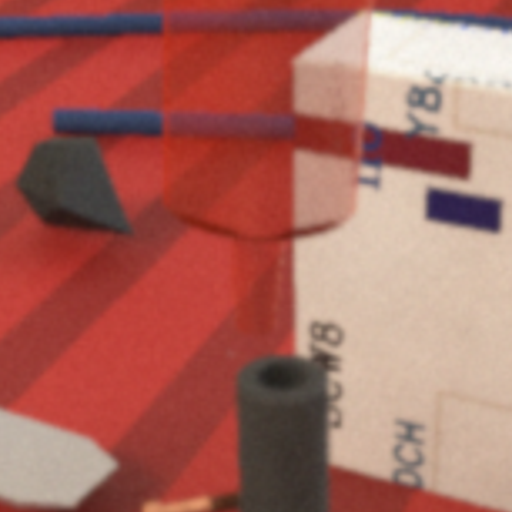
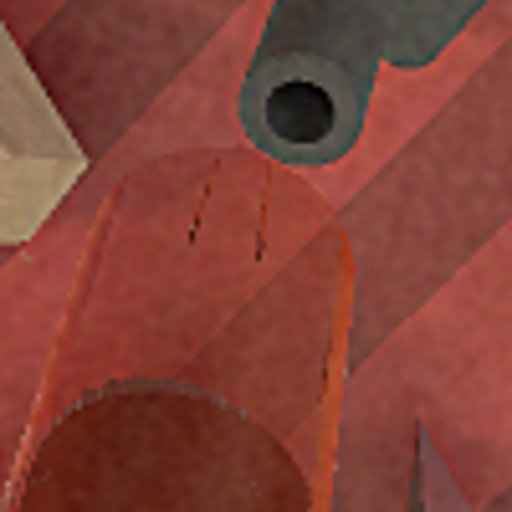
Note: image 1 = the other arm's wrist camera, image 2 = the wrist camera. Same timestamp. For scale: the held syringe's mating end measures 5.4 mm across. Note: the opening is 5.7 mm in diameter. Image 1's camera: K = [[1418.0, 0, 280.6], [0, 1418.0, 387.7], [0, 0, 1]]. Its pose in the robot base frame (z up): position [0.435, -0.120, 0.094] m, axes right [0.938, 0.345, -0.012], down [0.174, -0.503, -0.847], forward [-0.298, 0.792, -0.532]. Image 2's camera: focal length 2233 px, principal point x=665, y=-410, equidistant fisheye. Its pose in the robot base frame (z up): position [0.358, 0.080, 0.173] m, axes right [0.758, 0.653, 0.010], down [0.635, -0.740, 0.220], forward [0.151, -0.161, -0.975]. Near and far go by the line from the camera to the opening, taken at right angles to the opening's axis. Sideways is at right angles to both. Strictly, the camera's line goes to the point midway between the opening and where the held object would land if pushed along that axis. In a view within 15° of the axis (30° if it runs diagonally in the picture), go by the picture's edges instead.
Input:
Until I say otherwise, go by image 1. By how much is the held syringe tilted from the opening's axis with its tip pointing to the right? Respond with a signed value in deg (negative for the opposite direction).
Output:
-3
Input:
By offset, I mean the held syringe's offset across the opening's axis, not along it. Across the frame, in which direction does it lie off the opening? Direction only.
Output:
left
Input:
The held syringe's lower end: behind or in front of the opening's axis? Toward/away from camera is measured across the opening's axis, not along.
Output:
in front
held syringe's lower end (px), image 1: x=254, y=325
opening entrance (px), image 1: x=282, y=376
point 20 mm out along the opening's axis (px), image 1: x=280, y=208
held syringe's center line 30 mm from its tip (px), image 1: x=266, y=44
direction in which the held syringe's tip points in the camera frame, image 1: [-0.05, 0.85, 0.52]
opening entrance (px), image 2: x=300, y=112
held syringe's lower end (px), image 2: x=241, y=171
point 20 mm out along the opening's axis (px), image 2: x=261, y=233
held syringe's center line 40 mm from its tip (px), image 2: x=176, y=474
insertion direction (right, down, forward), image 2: [-0.01, -0.22, 0.98]
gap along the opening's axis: 8 mm
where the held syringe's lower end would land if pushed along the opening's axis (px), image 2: x=257, y=126
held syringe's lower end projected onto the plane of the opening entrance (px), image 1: x=256, y=388
